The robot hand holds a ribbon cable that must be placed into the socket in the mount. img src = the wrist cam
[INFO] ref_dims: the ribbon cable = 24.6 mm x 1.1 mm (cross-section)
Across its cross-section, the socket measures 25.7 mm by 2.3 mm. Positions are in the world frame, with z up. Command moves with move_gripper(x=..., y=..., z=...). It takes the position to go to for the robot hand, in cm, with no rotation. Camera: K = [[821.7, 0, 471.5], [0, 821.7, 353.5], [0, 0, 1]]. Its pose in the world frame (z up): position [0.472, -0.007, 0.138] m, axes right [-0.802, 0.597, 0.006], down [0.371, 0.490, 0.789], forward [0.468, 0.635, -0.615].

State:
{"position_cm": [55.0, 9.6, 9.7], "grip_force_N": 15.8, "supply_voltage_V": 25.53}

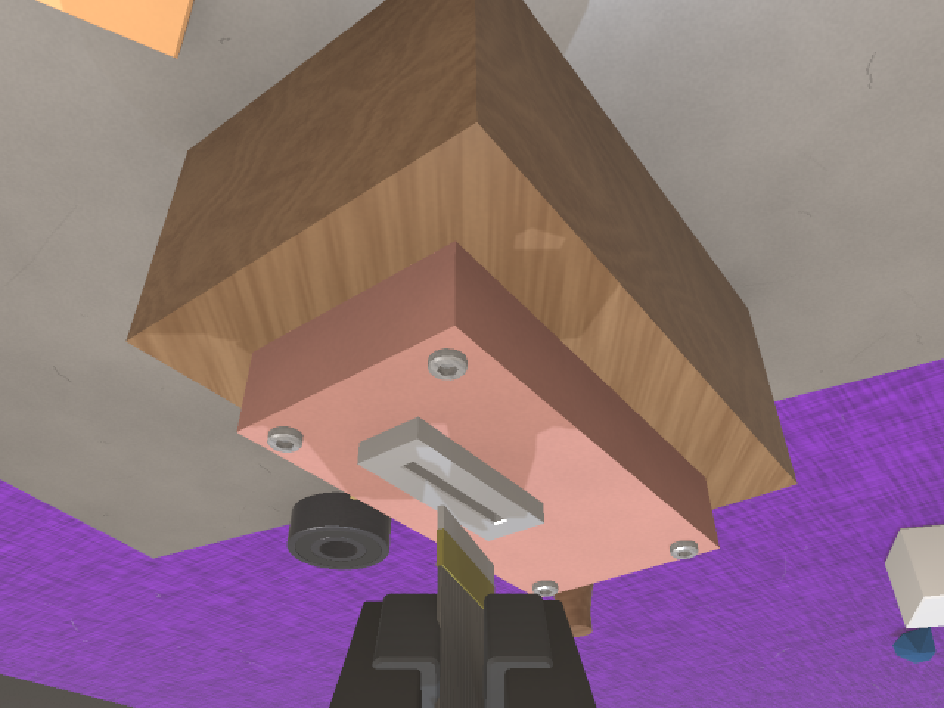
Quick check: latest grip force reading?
15.8 N
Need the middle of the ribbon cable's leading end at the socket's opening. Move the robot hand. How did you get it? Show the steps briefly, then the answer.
Now at [55.0, 9.6, 9.7]
Move by [0.0, -0.3, -0.7]
x: 55.0 + 0.0 = 55.0
y: 9.6 - 0.3 = 9.3
z: 9.7 - 0.7 = 9.0
=> move_gripper(x=55.0, y=9.3, z=9.0)
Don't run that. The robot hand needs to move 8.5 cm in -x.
move_gripper(x=46.5, y=9.6, z=9.7)
